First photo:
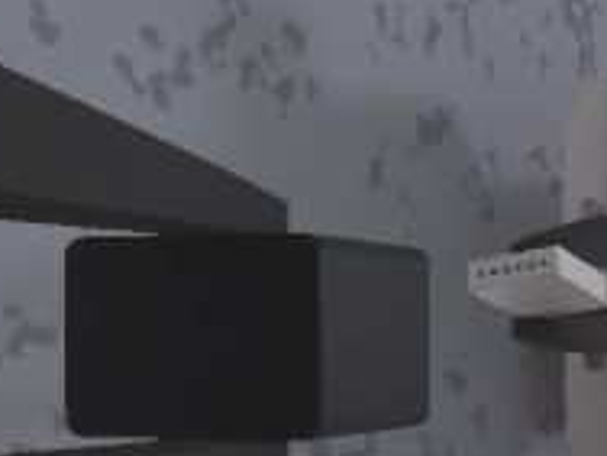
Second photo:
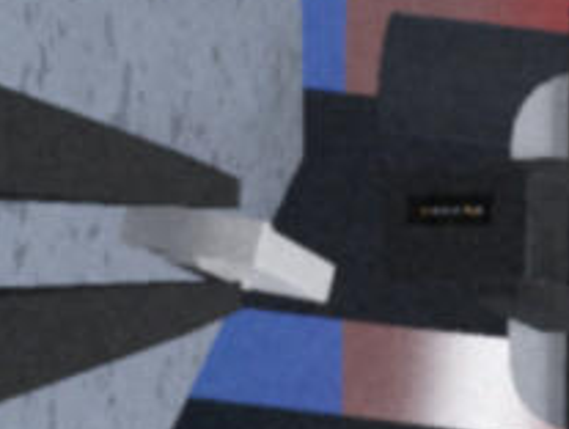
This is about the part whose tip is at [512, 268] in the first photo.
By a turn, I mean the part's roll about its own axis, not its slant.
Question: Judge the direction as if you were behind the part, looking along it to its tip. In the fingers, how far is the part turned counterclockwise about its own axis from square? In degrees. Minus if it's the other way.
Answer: -9
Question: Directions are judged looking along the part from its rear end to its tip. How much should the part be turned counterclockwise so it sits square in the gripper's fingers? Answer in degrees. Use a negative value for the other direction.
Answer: 9
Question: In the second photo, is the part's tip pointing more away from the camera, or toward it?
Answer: Away
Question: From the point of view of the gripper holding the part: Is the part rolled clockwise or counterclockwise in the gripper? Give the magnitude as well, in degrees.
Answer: Clockwise, 9°
